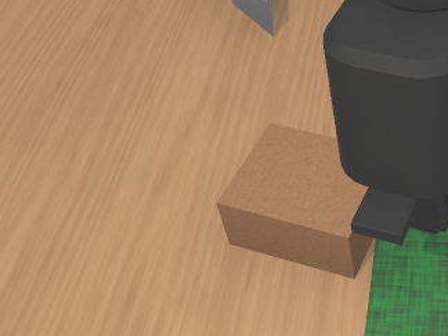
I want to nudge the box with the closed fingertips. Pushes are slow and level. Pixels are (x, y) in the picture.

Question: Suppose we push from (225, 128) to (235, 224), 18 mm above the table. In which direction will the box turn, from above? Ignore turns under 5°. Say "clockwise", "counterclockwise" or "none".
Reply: counterclockwise
